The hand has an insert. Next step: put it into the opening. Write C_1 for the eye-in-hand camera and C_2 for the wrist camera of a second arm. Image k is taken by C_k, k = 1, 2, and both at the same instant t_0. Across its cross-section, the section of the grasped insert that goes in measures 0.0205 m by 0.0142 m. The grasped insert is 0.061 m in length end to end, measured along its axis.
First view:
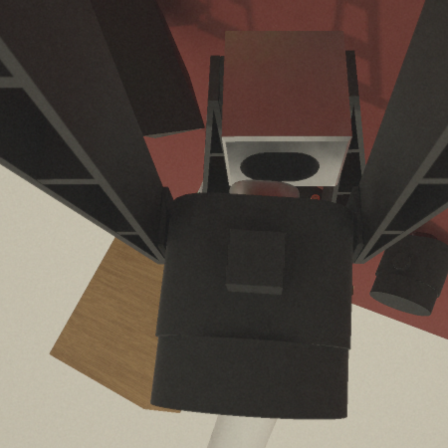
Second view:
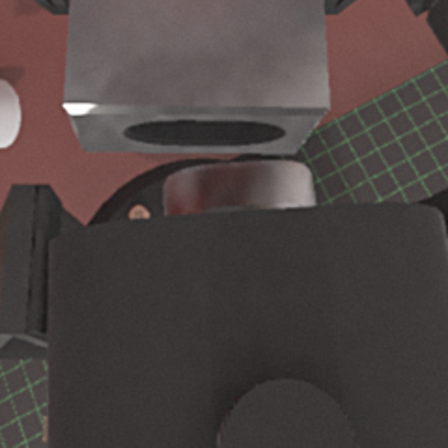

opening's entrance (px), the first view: [279, 167]
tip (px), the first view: [264, 189]
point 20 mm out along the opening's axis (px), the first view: [280, 231]
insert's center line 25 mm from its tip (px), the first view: [258, 273]
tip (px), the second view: [237, 176]
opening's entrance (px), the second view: [204, 133]
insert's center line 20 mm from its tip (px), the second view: [252, 332]
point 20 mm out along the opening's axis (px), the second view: [204, 283]
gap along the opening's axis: 6.2 mm
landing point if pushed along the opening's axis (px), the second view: [236, 131]
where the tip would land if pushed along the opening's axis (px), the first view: [264, 171]

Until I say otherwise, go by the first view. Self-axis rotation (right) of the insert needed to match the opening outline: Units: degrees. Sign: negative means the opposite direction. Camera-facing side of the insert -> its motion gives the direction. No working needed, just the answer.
0

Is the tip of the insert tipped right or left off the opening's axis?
right

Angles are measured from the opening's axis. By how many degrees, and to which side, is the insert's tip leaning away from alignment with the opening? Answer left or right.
4 degrees, right

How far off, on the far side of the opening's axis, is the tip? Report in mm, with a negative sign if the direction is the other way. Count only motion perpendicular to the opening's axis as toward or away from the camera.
1.7

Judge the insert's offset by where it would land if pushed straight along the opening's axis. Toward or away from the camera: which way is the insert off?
Away from the camera

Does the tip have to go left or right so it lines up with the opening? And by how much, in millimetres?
4.4 mm right

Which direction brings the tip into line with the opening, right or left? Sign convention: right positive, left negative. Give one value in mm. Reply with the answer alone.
4.4

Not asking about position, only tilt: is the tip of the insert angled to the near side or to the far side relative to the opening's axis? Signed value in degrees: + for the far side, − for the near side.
-5

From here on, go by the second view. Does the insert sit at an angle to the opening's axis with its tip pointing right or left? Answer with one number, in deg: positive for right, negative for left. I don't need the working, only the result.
-4

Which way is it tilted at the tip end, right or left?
left
